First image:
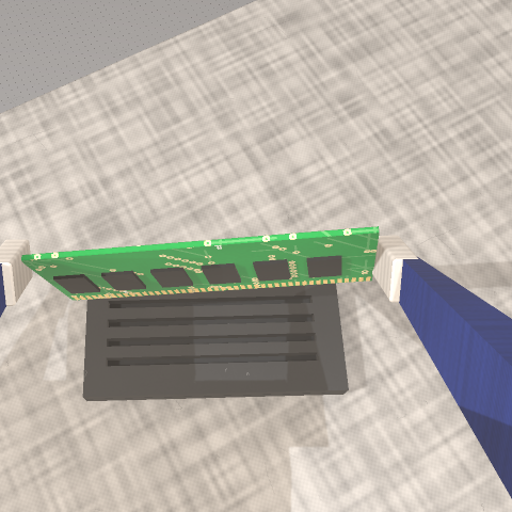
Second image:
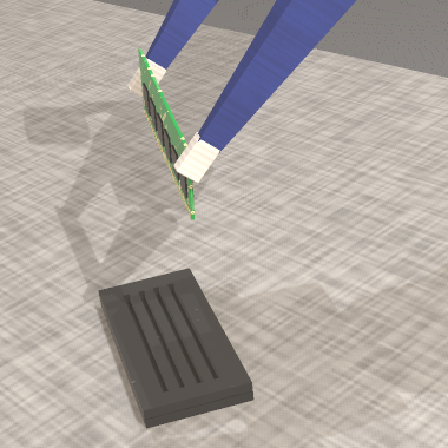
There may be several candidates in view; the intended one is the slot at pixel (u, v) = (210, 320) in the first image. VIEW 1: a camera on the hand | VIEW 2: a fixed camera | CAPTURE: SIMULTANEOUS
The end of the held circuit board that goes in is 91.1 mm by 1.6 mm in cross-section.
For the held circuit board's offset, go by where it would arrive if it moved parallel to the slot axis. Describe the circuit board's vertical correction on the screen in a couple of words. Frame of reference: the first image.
Move it up
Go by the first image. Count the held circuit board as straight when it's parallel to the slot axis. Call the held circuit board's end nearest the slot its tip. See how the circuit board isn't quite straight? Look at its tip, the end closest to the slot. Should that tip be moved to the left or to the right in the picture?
Left
